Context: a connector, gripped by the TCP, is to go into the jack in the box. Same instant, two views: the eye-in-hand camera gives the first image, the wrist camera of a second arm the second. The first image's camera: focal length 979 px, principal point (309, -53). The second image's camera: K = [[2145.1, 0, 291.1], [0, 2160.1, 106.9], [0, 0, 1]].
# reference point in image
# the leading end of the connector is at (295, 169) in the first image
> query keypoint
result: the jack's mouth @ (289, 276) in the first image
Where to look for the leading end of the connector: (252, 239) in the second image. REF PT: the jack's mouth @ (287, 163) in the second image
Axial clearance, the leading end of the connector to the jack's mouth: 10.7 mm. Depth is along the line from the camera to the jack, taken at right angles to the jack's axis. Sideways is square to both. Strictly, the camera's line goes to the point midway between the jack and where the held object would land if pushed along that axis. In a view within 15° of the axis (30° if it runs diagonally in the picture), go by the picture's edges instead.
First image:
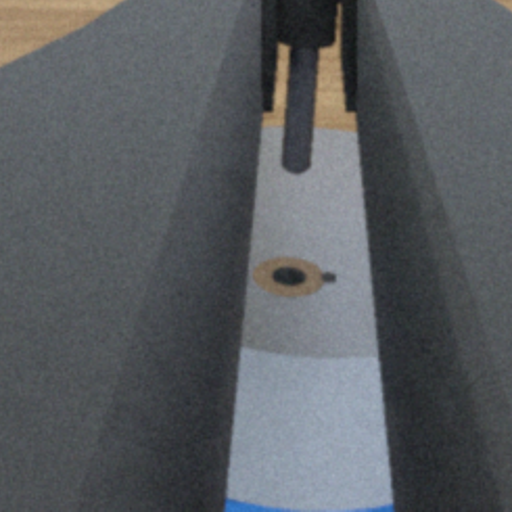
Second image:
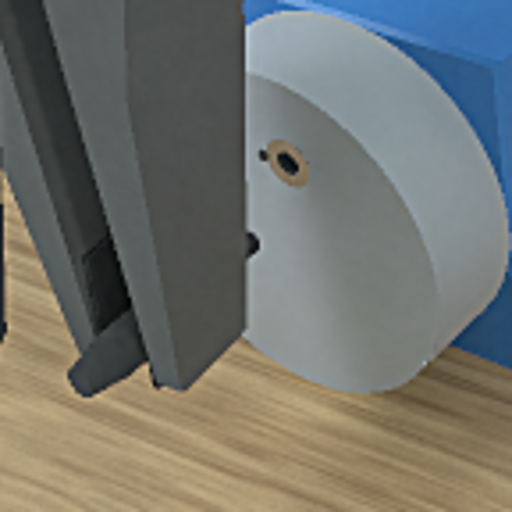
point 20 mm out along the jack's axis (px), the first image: (300, 128)
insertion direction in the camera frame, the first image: [-0.07, 0.97, 0.22]
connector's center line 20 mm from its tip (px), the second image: (171, 307)
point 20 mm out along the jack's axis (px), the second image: (207, 228)
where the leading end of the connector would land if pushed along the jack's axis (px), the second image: (294, 204)
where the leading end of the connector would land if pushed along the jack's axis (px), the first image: (290, 243)
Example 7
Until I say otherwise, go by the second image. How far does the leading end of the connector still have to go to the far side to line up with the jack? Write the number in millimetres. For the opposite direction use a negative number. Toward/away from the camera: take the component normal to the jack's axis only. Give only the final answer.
-6
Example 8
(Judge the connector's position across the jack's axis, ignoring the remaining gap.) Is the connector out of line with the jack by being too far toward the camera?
No
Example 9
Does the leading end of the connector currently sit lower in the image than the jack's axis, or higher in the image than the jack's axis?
lower
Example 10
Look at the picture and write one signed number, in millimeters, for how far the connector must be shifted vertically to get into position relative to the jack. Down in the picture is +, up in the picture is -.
-6 mm
